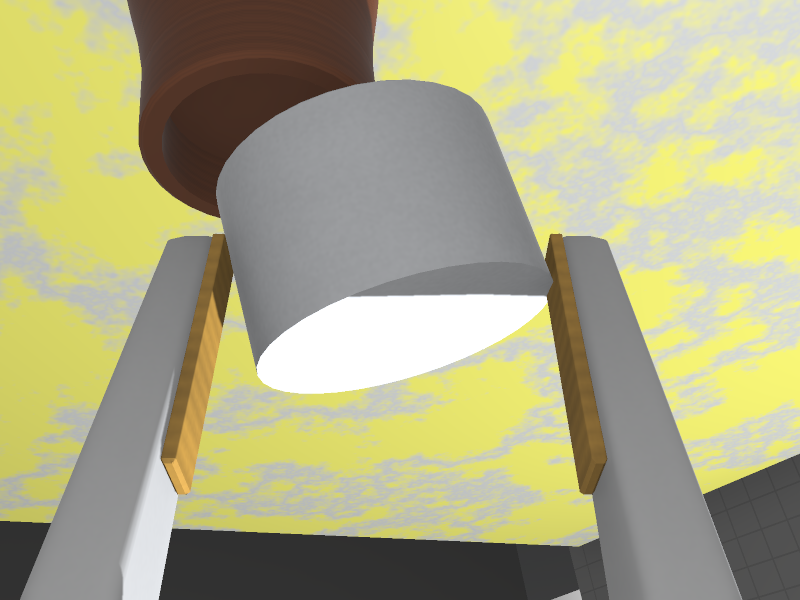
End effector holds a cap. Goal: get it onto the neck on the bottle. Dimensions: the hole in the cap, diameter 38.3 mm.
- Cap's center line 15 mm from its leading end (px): (384, 260)
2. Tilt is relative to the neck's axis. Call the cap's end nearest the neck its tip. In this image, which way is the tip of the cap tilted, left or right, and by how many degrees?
Left, 8.9 degrees
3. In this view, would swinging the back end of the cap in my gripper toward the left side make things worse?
No
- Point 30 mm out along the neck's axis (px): (275, 319)
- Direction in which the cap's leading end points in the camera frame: [-0.28, -0.89, 0.36]
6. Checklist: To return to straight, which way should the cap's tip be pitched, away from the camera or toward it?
The tip should be pitched 10.0° away from the camera.
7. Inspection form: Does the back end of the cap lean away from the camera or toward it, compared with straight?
The back end leans 10.0° away from the camera.
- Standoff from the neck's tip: 6 mm
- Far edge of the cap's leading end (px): (353, 237)
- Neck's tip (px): (265, 151)
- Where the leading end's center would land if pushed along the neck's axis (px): (352, 143)
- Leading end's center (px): (356, 172)
